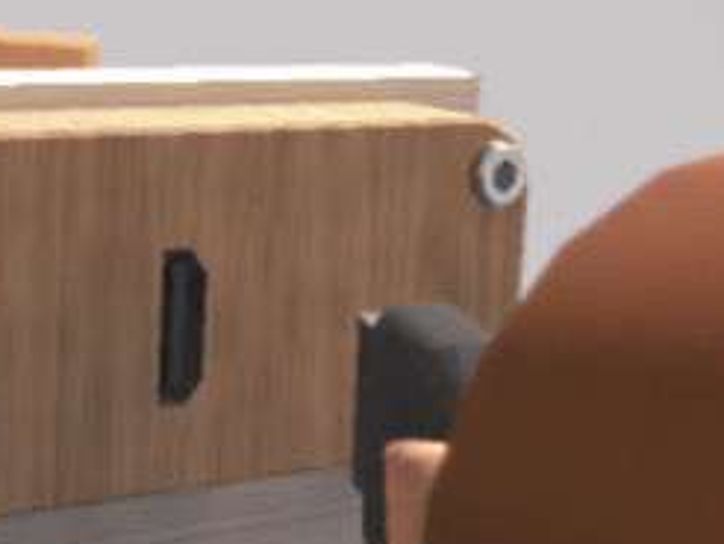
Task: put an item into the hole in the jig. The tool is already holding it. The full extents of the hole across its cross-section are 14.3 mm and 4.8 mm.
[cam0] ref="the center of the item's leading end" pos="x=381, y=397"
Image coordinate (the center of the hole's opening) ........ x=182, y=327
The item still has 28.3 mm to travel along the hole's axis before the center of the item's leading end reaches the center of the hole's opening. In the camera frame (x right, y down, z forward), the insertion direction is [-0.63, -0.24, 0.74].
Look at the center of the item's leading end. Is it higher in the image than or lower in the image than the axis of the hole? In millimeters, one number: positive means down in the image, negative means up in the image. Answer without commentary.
0
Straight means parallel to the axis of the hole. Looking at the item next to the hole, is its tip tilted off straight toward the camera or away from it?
Its tip is tilted off away from the camera.
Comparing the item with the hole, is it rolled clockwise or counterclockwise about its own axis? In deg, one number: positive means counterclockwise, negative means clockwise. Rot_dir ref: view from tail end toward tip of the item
1.8
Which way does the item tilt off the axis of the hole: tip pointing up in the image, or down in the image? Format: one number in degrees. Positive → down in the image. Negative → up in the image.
-9.7
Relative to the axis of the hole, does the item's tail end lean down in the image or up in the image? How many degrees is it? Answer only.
9.7° down
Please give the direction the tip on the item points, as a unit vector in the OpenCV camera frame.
[-0.27, -0.29, 0.92]
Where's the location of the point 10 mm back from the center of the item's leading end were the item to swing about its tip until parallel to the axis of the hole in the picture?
x=462, y=426
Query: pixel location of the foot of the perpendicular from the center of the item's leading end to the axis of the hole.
x=381, y=397
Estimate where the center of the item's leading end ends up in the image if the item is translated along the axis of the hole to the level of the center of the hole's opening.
x=182, y=327
